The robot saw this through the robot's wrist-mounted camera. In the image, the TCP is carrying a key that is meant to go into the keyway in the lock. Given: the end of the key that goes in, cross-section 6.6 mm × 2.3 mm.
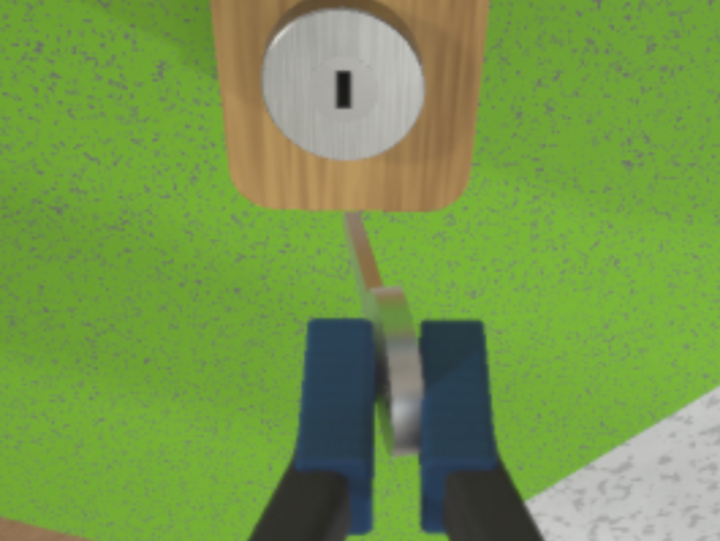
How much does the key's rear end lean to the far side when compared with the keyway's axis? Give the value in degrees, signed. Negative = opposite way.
-10
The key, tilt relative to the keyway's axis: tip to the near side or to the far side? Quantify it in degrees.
far side, 10°
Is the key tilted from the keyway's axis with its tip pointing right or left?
left
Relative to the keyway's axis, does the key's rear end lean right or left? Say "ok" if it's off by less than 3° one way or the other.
right
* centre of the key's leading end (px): [350, 223]
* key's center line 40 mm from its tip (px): [394, 374]
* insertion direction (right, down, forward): [-0.09, -0.72, 0.69]
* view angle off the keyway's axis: 27°
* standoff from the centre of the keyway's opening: 3.9 cm
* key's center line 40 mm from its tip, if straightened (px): [354, 421]
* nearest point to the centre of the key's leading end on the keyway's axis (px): [346, 216]
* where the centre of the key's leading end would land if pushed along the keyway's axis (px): [347, 96]
